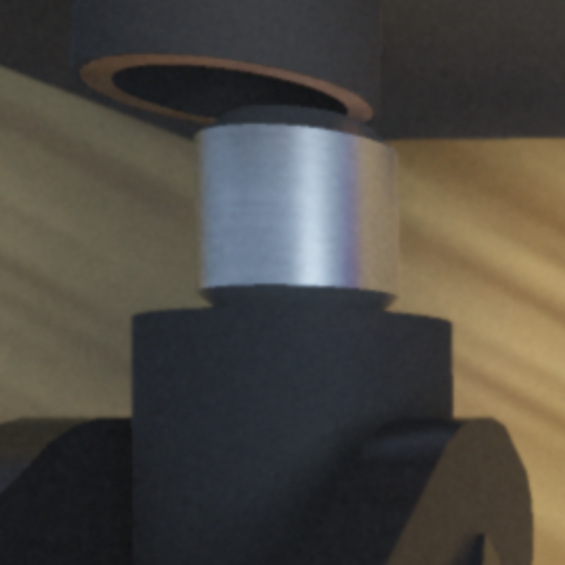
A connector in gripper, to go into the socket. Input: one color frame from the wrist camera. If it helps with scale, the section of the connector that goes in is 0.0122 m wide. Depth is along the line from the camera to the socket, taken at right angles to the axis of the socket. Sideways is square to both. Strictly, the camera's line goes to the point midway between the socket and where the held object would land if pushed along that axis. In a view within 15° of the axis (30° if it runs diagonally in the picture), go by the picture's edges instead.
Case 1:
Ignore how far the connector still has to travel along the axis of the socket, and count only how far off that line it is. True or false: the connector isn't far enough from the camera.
False
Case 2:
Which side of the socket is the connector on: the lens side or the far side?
the far side
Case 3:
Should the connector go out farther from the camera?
No
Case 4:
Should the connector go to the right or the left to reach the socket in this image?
The left
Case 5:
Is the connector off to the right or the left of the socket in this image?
The right
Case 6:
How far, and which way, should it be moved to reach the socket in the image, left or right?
3.7 mm left
